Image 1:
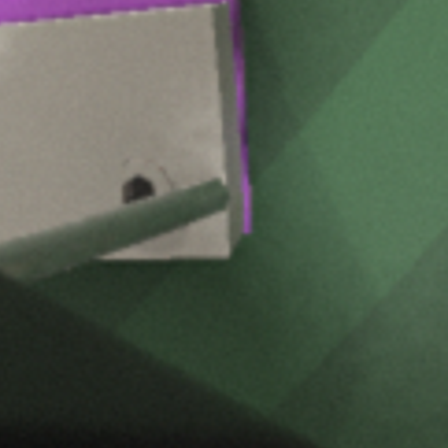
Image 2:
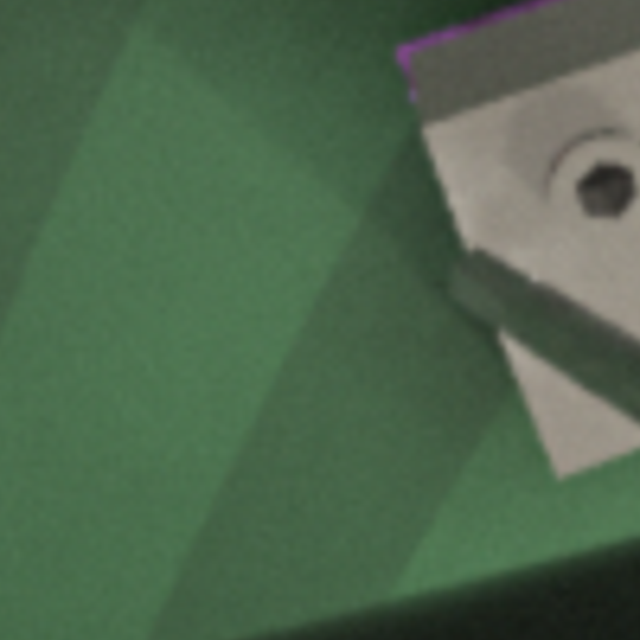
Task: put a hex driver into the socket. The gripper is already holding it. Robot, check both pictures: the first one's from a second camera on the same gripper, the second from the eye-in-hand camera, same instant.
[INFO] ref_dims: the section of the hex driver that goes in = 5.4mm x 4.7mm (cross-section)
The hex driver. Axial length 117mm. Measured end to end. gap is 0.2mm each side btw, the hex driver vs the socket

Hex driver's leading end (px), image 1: x=216, y=194
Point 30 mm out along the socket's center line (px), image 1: x=85, y=239
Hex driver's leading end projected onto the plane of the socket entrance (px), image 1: x=222, y=186
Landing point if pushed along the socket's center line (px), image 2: x=467, y=246
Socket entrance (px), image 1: x=138, y=193
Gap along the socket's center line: 5.9 mm
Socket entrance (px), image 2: x=606, y=190
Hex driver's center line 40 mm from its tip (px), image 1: x=38, y=255

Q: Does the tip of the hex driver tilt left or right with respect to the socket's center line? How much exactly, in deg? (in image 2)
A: Left, 22°

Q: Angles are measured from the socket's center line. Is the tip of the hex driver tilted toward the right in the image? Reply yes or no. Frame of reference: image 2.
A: no

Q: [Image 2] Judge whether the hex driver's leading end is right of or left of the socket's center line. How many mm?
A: Left, 13.1 mm

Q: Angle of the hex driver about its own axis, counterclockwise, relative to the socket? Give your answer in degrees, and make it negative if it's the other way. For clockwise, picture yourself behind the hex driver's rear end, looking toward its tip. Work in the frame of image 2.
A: -20

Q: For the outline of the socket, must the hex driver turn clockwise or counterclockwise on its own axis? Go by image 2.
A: Counterclockwise
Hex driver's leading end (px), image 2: x=475, y=276

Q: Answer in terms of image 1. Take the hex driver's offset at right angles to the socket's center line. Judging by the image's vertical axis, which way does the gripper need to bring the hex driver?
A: Down

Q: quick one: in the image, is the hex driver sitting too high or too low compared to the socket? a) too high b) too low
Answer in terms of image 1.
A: a
